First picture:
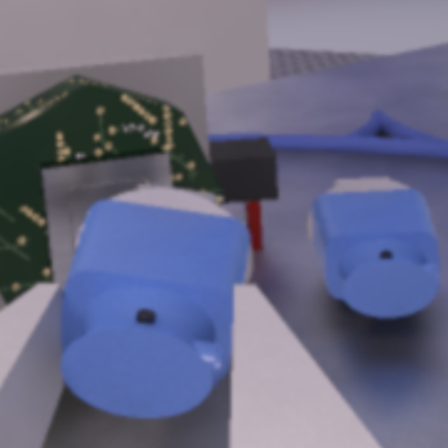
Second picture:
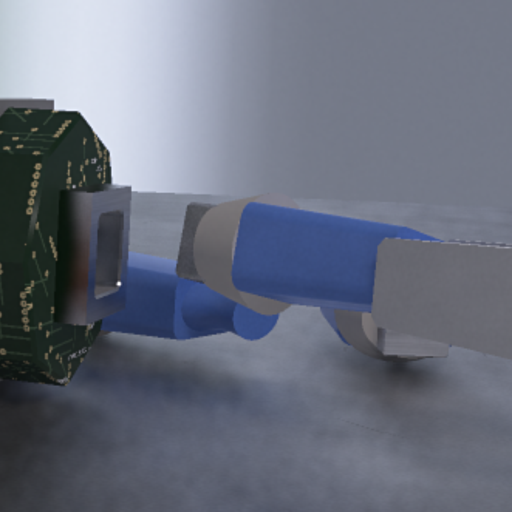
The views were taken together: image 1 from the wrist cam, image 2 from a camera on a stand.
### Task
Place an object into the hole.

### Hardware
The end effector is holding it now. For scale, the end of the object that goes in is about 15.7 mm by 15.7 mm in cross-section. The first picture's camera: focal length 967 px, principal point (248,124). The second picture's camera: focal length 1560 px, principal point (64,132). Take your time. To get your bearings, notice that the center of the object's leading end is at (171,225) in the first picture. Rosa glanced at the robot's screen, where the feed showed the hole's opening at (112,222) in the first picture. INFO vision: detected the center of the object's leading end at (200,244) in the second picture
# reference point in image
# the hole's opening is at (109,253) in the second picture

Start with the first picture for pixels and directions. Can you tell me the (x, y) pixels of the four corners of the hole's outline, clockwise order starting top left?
(69,190), (147,179), (153,253), (77,266)
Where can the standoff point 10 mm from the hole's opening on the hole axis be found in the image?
(122,235)
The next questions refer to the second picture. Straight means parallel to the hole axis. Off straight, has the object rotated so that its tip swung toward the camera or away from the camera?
Away from the camera
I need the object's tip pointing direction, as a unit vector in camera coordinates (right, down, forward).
[-0.79, -0.07, 0.61]
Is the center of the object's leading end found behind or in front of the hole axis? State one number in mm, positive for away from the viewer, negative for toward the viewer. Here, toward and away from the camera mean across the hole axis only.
8.3
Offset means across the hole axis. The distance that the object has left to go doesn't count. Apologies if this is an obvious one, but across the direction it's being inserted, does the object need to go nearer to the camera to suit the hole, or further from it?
nearer
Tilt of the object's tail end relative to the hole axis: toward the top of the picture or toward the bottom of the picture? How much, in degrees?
Down, 2.5°
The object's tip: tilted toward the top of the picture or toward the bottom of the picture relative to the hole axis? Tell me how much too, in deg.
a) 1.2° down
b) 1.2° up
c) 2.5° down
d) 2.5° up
d
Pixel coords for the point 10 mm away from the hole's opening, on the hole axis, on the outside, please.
(156,257)
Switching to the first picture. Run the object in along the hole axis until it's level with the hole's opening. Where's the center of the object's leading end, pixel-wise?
(151,205)
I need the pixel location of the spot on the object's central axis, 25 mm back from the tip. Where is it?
(161,270)
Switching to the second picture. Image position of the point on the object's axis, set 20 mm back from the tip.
(284,255)
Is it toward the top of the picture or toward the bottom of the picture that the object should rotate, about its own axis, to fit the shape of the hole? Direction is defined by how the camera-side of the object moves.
Down
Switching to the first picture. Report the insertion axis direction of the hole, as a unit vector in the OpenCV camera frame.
[-0.32, -0.17, 0.93]
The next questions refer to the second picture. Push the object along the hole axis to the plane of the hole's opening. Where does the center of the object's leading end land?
(122,237)
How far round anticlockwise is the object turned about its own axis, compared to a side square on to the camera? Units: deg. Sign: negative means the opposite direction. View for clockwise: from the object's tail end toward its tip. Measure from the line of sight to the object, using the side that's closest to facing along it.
-4.6
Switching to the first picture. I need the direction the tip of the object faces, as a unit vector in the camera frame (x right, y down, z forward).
[-0.01, -0.20, 0.98]
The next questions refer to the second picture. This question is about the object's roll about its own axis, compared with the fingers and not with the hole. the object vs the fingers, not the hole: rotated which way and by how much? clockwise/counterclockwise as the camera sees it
clockwise, 8.2°
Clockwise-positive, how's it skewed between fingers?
+8.2°
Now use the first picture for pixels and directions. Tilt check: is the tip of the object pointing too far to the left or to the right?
right
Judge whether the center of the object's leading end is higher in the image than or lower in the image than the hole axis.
Higher
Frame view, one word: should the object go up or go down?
down
